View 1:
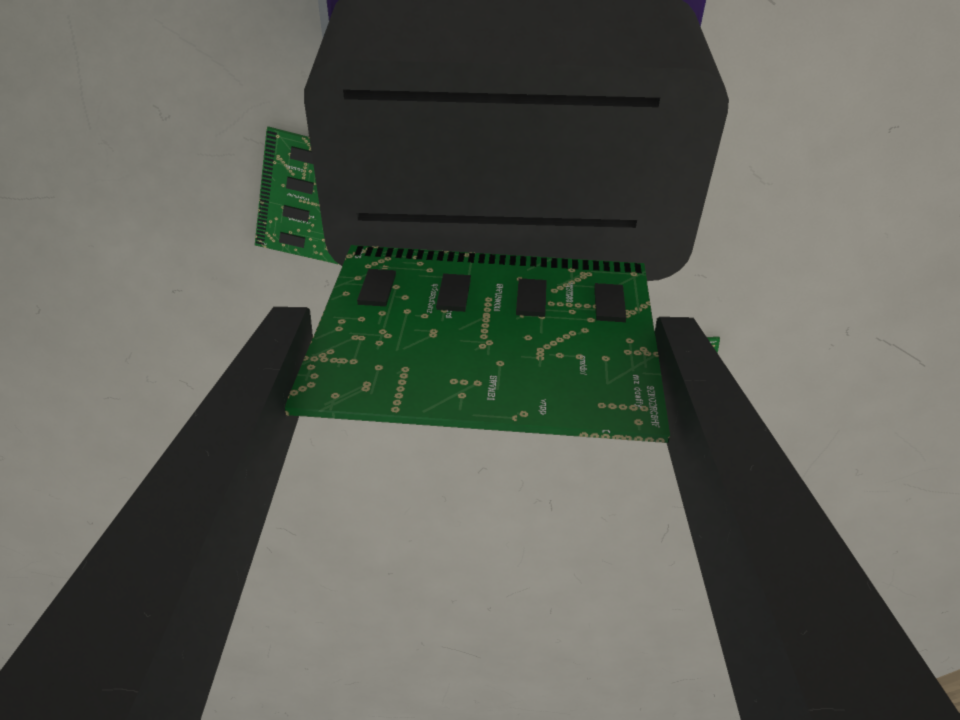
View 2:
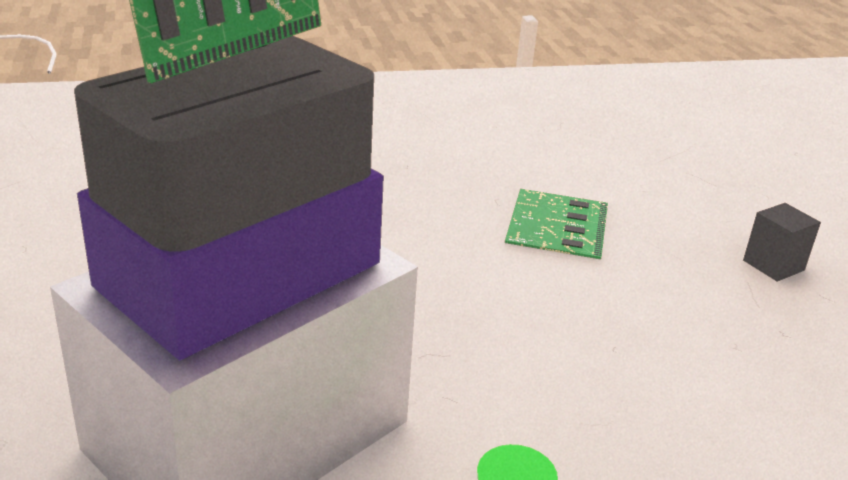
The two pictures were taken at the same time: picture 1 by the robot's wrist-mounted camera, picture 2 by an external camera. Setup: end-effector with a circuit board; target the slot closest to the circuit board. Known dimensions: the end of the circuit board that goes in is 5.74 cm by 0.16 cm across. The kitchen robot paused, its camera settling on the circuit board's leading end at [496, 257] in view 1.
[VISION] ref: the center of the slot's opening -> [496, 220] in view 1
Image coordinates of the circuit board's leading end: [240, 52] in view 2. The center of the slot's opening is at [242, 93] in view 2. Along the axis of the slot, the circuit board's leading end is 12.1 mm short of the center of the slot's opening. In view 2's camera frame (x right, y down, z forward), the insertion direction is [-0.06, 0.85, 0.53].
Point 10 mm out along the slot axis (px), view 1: [496, 250]
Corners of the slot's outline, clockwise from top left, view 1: [359, 213], [634, 220], [633, 227], [360, 220]
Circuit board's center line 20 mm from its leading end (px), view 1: [488, 315]
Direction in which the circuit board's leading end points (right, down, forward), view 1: [0.08, -0.62, 0.78]
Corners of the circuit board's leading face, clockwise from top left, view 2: [150, 81], [316, 26], [319, 27], [153, 82]
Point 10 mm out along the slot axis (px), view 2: [240, 59]
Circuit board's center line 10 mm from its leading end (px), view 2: [234, 16]
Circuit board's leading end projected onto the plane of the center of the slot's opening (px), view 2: [242, 93]
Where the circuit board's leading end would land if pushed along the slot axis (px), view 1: [496, 220]
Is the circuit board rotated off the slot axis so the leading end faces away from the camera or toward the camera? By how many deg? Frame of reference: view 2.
3.7° toward
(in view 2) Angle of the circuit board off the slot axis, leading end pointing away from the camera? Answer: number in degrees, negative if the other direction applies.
-3.7
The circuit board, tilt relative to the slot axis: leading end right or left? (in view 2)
Right
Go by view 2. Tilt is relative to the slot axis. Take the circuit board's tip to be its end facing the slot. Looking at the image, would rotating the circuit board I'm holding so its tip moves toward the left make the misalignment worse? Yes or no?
No
